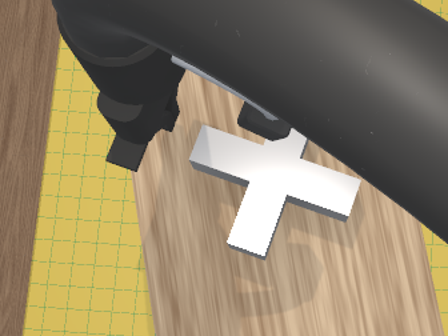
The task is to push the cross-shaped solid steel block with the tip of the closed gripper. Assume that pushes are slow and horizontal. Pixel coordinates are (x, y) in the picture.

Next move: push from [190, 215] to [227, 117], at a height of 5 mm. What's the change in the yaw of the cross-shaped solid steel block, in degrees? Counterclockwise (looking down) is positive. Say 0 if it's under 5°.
-41
